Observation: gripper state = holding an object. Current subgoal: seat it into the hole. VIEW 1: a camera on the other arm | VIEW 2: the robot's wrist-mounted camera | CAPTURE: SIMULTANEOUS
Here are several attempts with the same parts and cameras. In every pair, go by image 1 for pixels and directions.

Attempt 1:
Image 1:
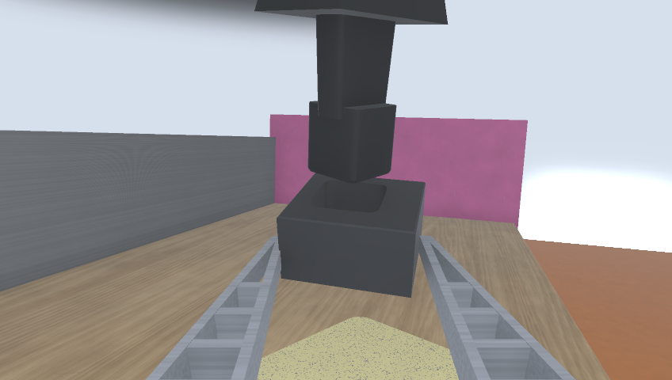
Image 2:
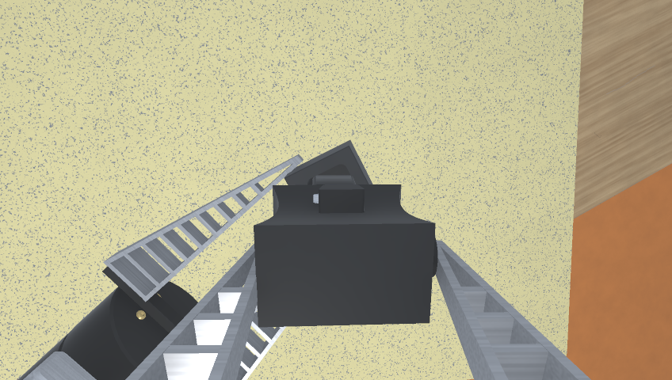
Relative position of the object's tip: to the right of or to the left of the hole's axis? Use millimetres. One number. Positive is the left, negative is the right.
0.0
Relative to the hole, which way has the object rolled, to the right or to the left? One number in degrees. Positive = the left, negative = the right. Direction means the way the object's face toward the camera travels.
+27
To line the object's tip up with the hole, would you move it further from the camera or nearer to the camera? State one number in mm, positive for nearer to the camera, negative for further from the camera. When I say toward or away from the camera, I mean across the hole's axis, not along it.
0.0
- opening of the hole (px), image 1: (349, 195)
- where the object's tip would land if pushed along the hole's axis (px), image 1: (349, 195)
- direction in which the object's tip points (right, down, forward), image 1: [-0.04, 0.95, 0.32]

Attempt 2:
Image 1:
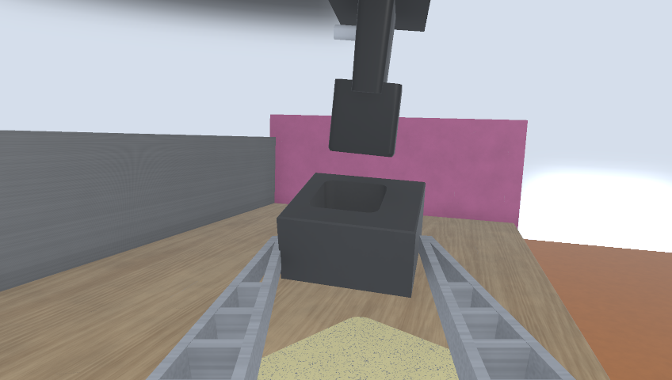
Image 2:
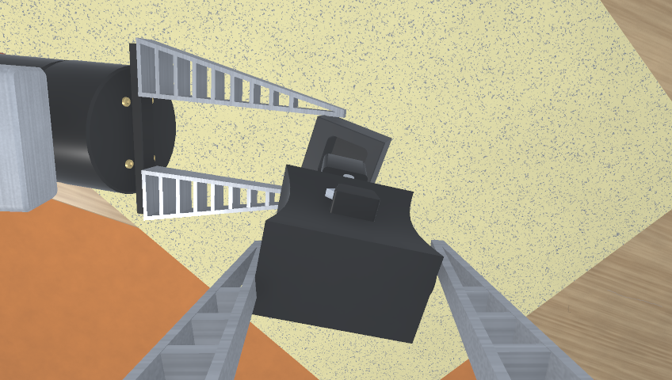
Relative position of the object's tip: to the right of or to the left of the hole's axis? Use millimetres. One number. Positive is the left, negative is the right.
-3.8
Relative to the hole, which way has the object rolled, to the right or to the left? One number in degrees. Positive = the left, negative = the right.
-5
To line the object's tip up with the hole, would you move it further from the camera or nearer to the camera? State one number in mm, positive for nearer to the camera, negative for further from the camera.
+3.3
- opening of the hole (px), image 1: (349, 195)
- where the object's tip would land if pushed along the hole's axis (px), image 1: (362, 190)
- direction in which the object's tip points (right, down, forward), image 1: [-0.10, 0.99, 0.12]
